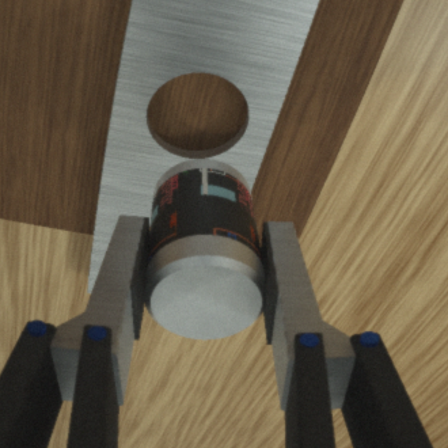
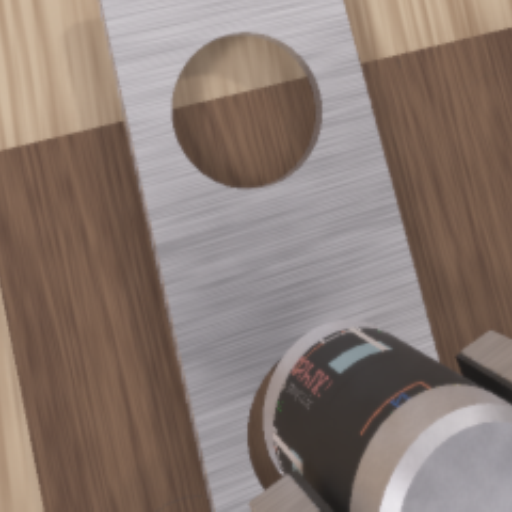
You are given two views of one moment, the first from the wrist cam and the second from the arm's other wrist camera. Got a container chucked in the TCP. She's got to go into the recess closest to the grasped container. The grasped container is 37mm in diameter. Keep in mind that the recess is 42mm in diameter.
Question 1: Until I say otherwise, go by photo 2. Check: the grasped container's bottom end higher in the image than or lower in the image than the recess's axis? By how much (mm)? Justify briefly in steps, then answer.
Leading end at (339, 404), recess at (326, 427)
Gap along the axis ≈ 30.3 mm
Pushed straight in, it lands at (297, 371)
Its miss has a component of 59.0 px up in the image
Scale that way ≈ 4.22 px/mm
Offset = 59.0 / 4.22 = 14.0 mm
Answer: higher, 14.0 mm
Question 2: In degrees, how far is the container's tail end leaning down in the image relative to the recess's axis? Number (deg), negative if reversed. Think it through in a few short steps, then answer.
Leading end at (339, 404)
30 mm back along its center line: (407, 463)
If it were straight, that would be at (396, 451)
The difference has a component of 13.9 px down in the image
At about 5.92 px/mm, that's 13.9 / 5.92 = 2.3 mm
Its tail end leans asin(2.3 / 30) = 4° that way, so its leading end points up in the image
Answer: 4
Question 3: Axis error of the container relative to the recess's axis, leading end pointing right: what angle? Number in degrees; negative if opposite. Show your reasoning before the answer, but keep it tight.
Leading end at (339, 404)
30 mm back along its center line: (407, 463)
If it were straight, that would be at (396, 451)
The difference has a component of 11.1 px right
At about 5.01 px/mm, that's 11.1 / 5.01 = 2.2 mm
Its tail end leans asin(2.2 / 30) = 4° that way, so its leading end points left
Answer: -4
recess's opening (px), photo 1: (197, 118)
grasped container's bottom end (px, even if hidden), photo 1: (202, 197)
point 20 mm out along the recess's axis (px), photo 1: (199, 147)
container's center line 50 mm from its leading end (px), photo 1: (205, 292)
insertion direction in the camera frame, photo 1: [-0.13, -0.52, 0.85]
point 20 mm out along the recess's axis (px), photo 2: (355, 455)
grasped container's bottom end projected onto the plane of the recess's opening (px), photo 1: (198, 149)
